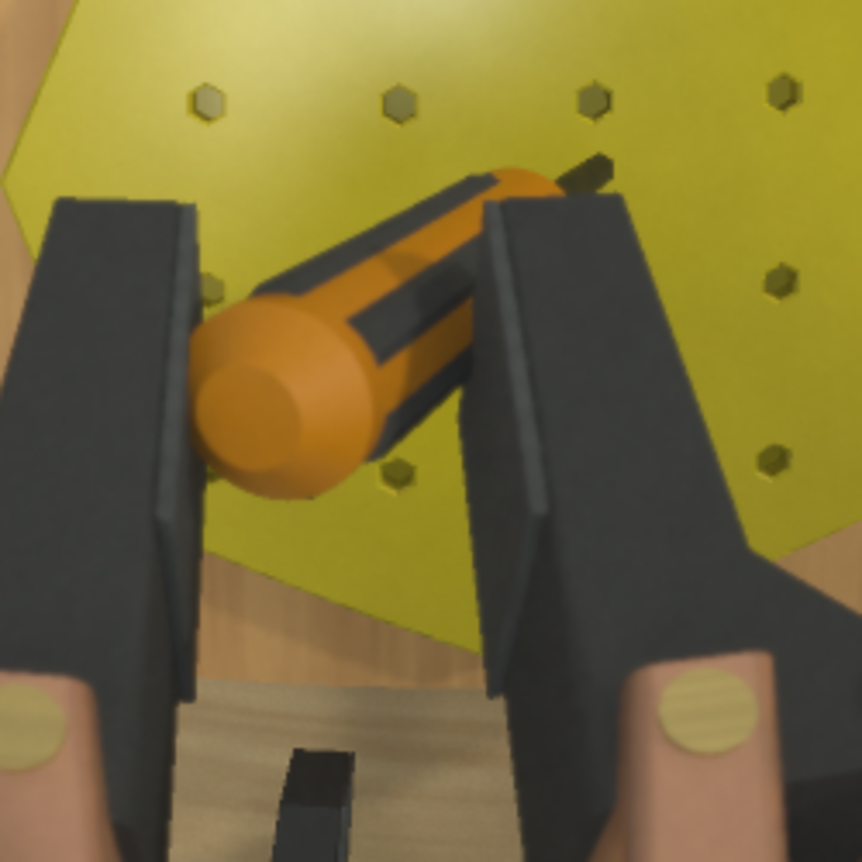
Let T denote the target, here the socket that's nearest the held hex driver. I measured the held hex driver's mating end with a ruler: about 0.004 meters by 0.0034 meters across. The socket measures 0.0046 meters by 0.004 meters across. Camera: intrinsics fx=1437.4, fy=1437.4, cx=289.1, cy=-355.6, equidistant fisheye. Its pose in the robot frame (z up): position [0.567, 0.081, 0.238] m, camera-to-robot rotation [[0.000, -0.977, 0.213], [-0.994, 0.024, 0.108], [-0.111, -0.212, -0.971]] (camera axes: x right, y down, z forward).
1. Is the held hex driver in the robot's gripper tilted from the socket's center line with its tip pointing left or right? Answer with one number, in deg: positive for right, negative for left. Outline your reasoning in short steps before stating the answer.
Tip at [600, 168]
50 mm back along its center line: [468, 267]
If it were straight, that would be at [662, 258]
The difference has a component of 192.3 px left
At about 12.39 px/mm, that's 192.3 / 12.39 = 15.5 mm
Its rear end leans asin(15.5 / 50) = 18° that way, so its tip points right
Answer: 18
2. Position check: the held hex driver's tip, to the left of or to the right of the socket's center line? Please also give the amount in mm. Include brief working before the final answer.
Tip at [600, 168], socket at [593, 102]
Gap along the axis ≈ 9.8 mm
Pushed straight in, it lands at [591, 156]
Its miss has a component of 1.9 px left
Scale that way ≈ 8.24 px/mm
Offset = 1.9 / 8.24 = 0.2 mm
Answer: left, 0.2 mm
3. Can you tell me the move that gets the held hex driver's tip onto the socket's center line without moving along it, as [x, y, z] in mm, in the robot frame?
[6.6, -0.2, 0.0]
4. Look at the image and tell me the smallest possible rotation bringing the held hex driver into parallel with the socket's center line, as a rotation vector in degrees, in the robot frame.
[18, 1, 0]
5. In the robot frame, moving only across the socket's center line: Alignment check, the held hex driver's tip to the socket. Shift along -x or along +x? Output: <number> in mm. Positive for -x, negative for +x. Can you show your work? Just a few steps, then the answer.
Move right ≈ 0.2 mm, along [0.00, -1.00, 0.00]
Move toward the bottom of the picture ≈ -6.6 mm, along [-1.00, 0.00, 0.00]
x: 0.2 × 0.0 + -6.6 × -1.0 = 6.6 mm
Answer: -6.6
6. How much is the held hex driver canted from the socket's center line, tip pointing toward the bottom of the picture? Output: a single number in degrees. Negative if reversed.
-1
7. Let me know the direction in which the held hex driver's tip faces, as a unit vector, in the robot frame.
[0.01, -0.31, -0.95]
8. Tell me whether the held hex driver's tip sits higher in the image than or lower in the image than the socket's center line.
lower
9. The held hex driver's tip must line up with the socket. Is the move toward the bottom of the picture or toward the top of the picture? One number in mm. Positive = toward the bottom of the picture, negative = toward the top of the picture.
-6.6
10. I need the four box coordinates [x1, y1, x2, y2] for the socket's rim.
[577, 85, 610, 120]
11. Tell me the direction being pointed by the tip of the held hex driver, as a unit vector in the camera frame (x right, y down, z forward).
[0.41, 0.18, 0.89]
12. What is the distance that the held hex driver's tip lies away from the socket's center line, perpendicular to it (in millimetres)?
6.6 mm
